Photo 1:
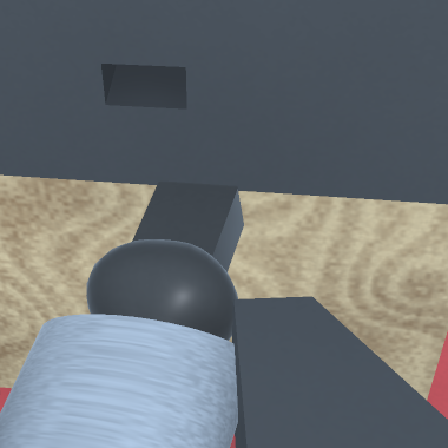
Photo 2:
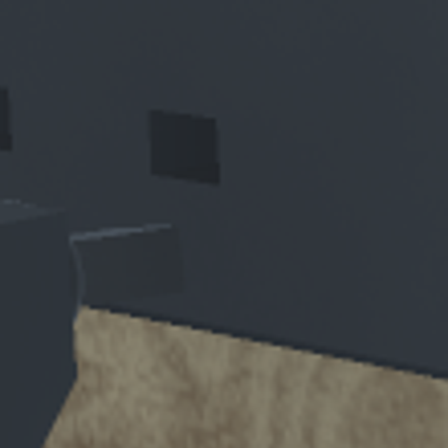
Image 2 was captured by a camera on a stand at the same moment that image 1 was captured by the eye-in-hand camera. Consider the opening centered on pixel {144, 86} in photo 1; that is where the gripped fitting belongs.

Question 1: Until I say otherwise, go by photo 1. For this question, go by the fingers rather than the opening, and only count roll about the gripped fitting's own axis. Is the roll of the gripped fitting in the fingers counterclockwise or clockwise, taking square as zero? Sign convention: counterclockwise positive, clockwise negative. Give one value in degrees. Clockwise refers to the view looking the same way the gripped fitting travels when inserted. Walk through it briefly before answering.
Across its tip, its midline runs from (165, 198) to (240, 203)
Square in the fingers, that would run from (165, 194) to (240, 208)
So it's rolled about 8° counterclockwise
So: +8
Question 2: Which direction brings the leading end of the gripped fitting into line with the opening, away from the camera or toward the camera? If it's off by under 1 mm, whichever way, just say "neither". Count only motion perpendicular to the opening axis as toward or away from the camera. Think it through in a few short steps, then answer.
Photo 1: tip at (202, 201), opening at (144, 86)
Photo 2: tip at (157, 258), opening at (183, 147)
Let g be the gap along the axis, d the offset away from photo 1's camera, and s the offset to the right in photo 1
s ≈ 8.9 mm
In photo 1 it looks 10.7 mm out along the axis: 0.65 g + 0.76 d - 0.04 s = 10.7
In photo 2 it looks 9.0 mm across the axis (down is positive): 0.92 d + 0.39 s = 9.0
Solving: g = 10.0 mm, d = 6.0 mm
So: Toward
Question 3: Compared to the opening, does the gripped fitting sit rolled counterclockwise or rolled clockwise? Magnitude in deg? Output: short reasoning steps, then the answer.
Across its tip, its midline runs from (165, 198) to (240, 203)
Matched to the opening, that would run from (165, 194) to (240, 208)
So it's rolled about 8° counterclockwise
So: Counterclockwise, 8°
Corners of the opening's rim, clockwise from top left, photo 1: (101, 63), (185, 67), (187, 109), (105, 105)
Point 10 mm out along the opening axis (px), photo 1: (130, 146)
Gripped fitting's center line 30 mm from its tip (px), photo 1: (115, 417)
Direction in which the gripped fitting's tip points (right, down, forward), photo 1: [0.33, -0.75, 0.57]
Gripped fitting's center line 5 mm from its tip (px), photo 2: (107, 266)
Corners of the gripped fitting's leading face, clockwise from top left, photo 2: (128, 228), (178, 227), (186, 289), (136, 289)
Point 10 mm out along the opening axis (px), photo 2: (97, 163)
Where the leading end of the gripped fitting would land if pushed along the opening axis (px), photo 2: (244, 240)
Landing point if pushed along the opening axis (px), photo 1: (212, 140)
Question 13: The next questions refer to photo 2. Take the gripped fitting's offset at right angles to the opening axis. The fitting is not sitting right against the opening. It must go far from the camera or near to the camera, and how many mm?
Far from the camera, by 5.8 mm.
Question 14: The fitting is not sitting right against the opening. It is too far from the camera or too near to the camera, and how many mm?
Too near to the camera, by 5.8 mm.
